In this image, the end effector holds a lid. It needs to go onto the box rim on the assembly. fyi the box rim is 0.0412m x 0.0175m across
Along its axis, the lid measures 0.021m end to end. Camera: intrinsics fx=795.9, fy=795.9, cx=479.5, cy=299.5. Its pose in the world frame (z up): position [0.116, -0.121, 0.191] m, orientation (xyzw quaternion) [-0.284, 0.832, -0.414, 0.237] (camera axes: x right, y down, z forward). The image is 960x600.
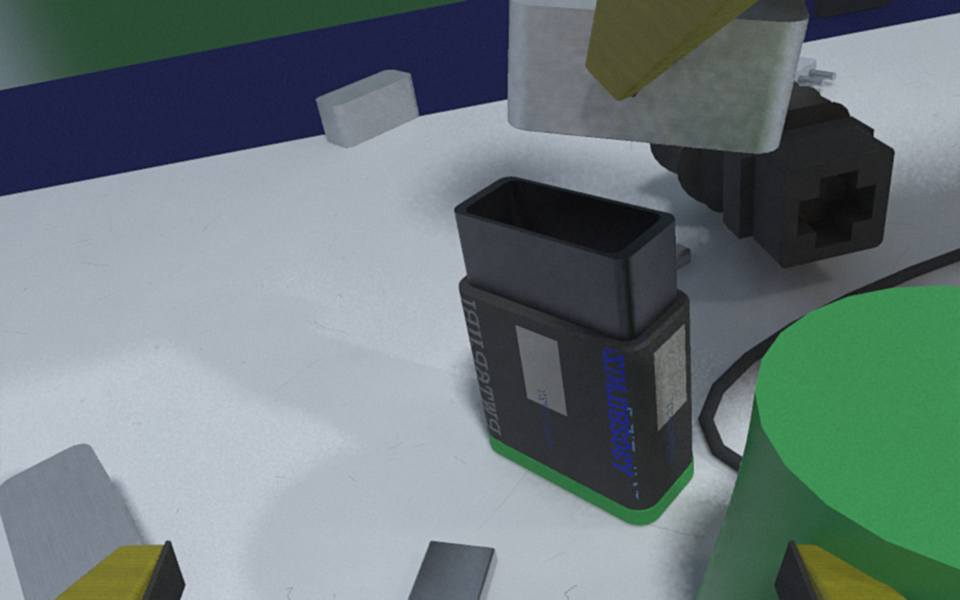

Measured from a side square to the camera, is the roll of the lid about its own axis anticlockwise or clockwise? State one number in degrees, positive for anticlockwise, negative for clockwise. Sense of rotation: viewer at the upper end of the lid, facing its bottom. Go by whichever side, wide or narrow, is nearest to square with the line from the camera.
-1.6
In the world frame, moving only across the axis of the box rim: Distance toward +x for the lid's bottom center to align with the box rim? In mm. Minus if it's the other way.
12.2
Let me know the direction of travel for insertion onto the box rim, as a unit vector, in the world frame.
[0.00, 0.00, -1.00]
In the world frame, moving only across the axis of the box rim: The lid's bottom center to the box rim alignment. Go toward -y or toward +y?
+y
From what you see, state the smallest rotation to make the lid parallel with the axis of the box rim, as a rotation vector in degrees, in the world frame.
[-5, 8, 0]
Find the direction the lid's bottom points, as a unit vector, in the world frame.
[0.14, 0.08, -0.99]
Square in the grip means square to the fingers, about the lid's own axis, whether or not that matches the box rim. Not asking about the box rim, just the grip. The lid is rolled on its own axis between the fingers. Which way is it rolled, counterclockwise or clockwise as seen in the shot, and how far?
Counterclockwise, 25.5°
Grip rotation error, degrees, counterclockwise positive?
+25.5°
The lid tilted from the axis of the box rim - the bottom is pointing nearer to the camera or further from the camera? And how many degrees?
1.3 deg further
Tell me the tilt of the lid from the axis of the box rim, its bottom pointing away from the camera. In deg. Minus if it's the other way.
1.3
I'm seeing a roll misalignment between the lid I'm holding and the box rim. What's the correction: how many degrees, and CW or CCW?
28.7° CW
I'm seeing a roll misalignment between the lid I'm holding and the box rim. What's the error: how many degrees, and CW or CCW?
28.7° CCW
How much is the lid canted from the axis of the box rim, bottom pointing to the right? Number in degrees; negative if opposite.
-9.3
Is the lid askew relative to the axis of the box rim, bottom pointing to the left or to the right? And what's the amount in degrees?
9.3 deg left
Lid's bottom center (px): [641, 117]
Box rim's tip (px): [558, 213]
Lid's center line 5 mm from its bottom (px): [645, 89]
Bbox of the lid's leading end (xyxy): [502, 85, 780, 156]
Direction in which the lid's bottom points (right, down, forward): [0.00, 0.81, 0.58]
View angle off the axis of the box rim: 62.3 deg
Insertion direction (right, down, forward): [0.16, 0.82, 0.54]
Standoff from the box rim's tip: 16.3 mm
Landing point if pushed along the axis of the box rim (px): [645, 201]
